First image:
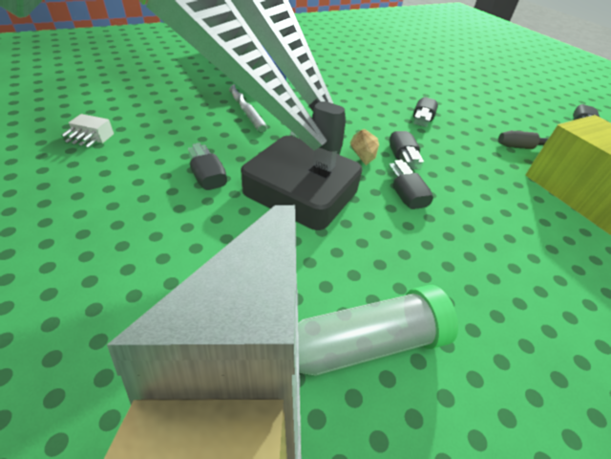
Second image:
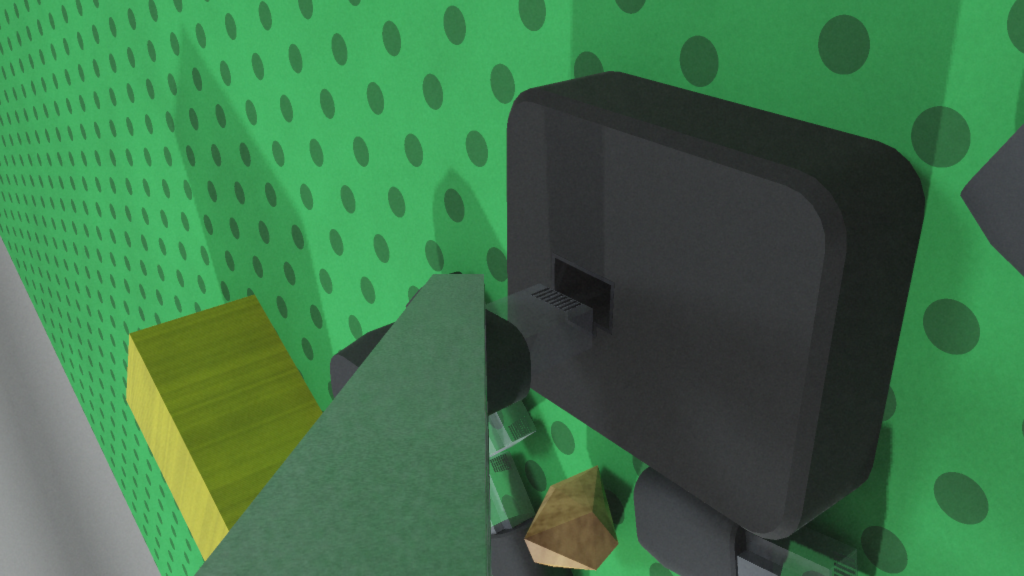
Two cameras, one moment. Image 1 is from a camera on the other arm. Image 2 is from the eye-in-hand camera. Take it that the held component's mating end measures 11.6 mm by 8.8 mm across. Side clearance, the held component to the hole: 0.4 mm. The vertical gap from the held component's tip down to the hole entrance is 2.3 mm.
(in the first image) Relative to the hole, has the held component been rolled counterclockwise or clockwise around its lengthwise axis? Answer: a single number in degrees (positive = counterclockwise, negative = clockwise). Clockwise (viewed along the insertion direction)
0.6
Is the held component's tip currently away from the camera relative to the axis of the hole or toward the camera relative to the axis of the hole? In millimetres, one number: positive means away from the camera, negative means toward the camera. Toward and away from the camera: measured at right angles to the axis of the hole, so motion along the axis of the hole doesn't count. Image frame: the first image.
2.6
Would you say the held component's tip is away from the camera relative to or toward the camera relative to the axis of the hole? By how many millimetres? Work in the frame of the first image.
2.6 mm away
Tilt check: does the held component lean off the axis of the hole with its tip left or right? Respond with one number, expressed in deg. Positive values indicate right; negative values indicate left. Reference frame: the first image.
1.9
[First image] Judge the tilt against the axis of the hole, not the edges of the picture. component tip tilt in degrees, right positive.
1.9
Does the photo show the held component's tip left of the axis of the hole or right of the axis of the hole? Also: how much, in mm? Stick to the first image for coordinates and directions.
2.1 mm right
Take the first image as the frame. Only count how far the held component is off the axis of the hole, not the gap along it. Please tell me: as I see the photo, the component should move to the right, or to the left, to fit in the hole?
To the left
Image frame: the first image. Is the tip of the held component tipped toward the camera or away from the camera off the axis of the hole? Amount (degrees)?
0.7 degrees toward
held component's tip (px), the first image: (324, 166)
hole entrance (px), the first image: (320, 171)
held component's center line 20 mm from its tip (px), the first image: (327, 136)
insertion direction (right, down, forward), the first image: [-0.08, 0.70, 0.71]
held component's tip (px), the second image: (566, 314)
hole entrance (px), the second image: (581, 292)
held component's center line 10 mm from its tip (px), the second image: (517, 335)
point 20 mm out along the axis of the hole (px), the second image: (476, 333)
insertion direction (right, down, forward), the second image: [0.78, -0.29, 0.56]
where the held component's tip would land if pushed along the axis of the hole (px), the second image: (577, 309)
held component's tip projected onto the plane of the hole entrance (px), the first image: (323, 169)
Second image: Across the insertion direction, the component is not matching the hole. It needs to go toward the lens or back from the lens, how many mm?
Toward the lens, 2.5 mm.
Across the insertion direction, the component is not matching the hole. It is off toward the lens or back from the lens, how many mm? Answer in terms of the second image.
Back from the lens, 2.5 mm.
